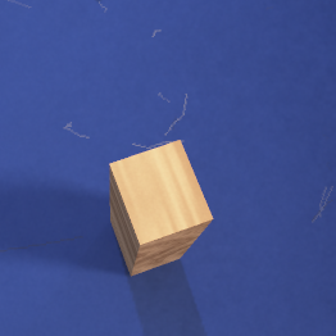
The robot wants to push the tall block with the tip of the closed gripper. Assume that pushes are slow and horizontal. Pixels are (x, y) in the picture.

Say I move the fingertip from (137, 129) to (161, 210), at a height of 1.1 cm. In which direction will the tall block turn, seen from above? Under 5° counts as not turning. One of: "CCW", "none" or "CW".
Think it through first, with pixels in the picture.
In the picture, it goes mostly down.
The center of mass is at (151, 219). Projected to the push's height, it's at (146, 234).
The push's line passes right of the center of mass.
Pushing down, right of the center of mass, turns it clockwise.
Answer: CW
